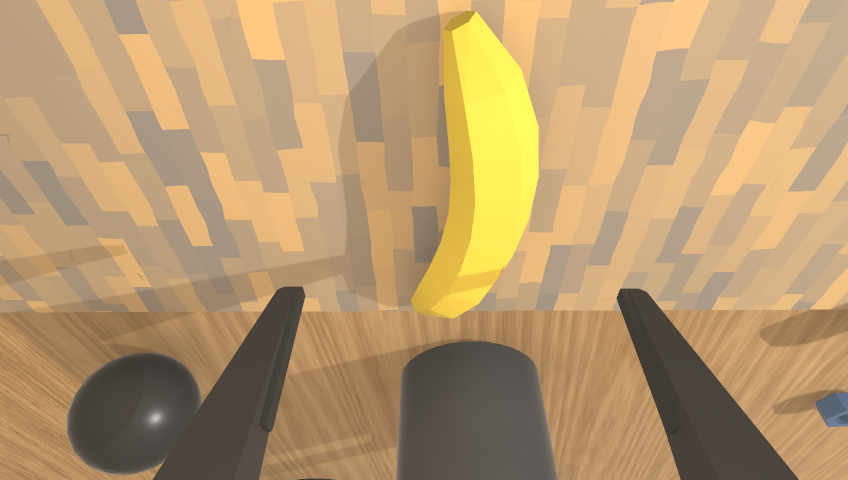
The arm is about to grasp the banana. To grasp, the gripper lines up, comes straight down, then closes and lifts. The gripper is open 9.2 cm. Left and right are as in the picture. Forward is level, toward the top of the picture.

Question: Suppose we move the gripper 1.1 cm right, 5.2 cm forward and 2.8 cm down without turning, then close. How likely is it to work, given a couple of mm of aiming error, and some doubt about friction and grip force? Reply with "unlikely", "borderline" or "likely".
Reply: borderline

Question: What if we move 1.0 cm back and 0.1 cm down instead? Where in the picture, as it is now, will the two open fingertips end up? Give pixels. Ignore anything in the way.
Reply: [310, 309] and [607, 311]

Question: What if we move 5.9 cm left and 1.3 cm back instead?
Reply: [124, 316] and [417, 317]
